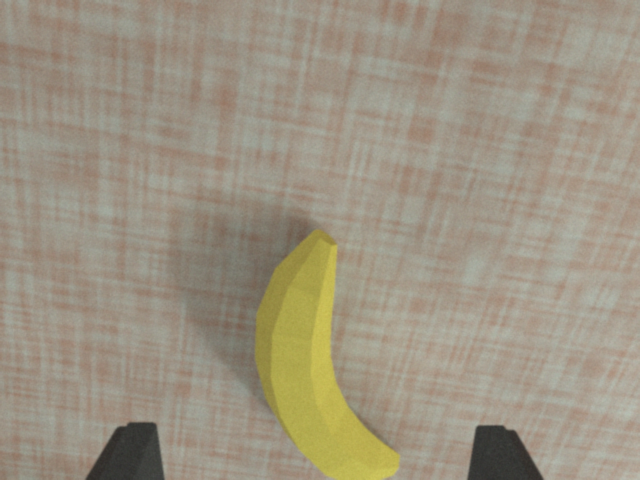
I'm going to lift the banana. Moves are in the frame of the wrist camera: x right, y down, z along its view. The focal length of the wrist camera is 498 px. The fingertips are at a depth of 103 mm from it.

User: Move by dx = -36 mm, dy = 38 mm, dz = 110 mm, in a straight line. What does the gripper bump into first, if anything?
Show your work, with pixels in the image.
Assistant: Path of the gripper's tip: [316, 461] to [232, 436]
Height above the table: 106 mm to 19 mm
After 112 mm, a finger hits the banana at [315, 419].
Answer: The banana

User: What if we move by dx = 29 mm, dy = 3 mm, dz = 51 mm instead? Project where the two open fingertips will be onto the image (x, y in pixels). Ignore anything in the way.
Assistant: [310, 398] and [515, 400]

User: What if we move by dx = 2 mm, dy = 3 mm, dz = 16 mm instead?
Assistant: [191, 443] and [456, 445]

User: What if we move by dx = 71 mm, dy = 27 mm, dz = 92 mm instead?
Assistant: [419, 425] and [580, 426]

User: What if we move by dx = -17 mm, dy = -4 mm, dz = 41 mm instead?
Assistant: [150, 384] and [368, 386]
